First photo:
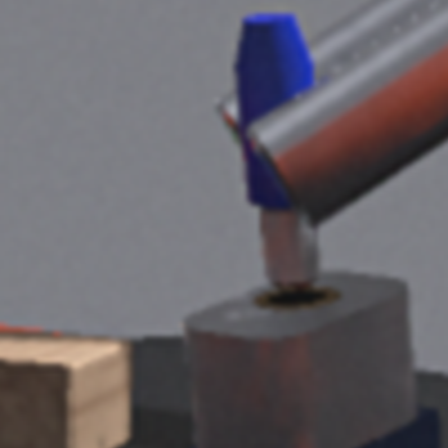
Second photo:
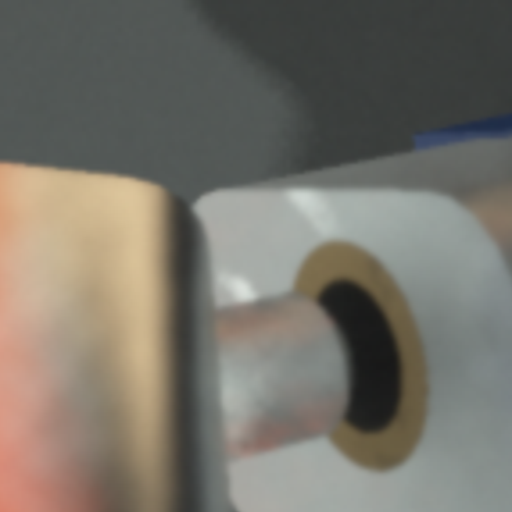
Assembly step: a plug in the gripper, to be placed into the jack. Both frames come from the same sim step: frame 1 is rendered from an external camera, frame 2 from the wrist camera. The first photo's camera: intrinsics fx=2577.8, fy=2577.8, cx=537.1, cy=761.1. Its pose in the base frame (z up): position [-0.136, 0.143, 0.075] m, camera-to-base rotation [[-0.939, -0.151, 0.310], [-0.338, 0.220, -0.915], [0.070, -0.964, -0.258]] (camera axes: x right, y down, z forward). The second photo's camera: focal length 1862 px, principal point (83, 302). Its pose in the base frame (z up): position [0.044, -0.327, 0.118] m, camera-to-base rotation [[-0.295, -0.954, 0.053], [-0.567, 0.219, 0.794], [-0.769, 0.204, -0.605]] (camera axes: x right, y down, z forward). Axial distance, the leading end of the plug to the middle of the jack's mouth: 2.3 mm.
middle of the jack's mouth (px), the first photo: (297, 298)
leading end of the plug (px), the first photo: (294, 284)
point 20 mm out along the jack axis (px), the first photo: (285, 175)
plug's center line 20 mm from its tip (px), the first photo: (282, 160)
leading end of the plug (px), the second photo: (322, 359)
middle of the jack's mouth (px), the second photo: (355, 356)
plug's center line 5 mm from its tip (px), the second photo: (252, 377)
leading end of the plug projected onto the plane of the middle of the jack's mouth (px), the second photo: (353, 352)
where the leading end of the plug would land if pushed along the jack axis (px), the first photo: (295, 298)
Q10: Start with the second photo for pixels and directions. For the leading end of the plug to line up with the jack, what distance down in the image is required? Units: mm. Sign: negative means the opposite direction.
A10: 0.3
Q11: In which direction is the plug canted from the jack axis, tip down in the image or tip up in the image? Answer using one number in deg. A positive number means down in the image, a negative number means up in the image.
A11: 0.0
